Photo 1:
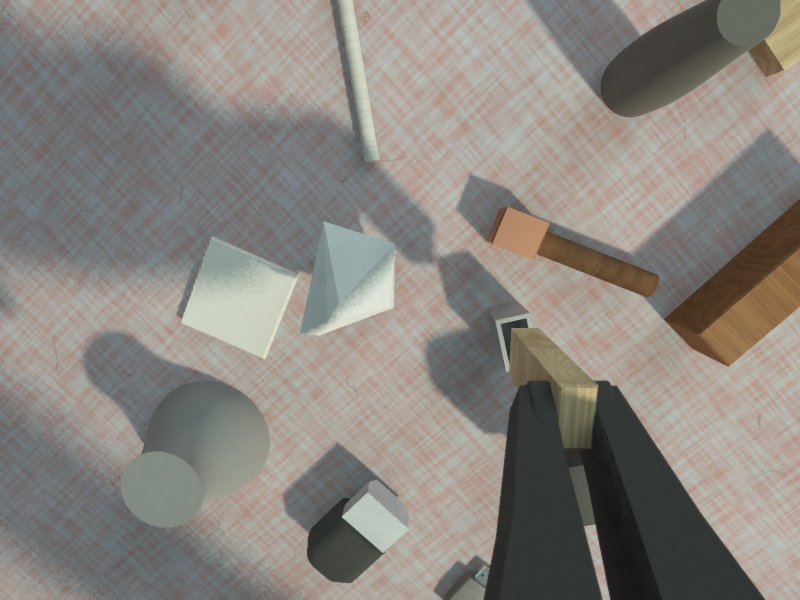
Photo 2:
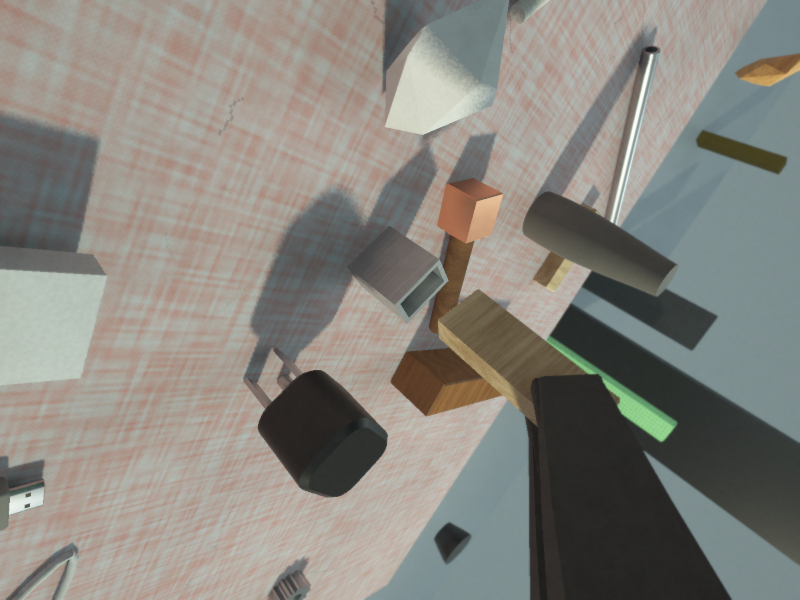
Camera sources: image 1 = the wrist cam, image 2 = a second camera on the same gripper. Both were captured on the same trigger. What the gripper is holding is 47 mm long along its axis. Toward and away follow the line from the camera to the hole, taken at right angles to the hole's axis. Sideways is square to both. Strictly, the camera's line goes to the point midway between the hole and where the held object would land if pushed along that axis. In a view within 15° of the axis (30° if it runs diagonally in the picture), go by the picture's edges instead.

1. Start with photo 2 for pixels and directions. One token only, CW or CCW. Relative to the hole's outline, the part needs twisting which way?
CCW

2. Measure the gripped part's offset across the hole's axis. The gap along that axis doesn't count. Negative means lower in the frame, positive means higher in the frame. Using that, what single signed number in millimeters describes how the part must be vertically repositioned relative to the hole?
-1.3 mm

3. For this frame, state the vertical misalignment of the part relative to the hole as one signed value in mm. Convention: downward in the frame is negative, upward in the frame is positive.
+1.3 mm

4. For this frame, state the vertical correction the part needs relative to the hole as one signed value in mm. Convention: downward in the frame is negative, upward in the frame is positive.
-1.3 mm

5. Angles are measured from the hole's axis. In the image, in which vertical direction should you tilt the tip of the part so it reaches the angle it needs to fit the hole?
Down

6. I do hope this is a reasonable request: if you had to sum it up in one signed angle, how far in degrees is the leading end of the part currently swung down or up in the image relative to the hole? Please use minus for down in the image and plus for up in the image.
+3°
